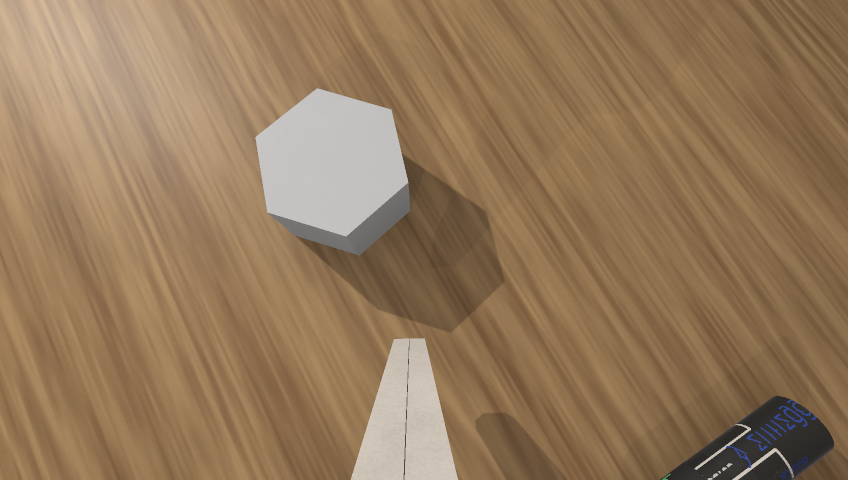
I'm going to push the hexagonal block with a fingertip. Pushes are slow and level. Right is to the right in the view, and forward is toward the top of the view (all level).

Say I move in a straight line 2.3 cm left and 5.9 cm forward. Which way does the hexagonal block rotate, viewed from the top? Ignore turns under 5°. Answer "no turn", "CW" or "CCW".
no turn
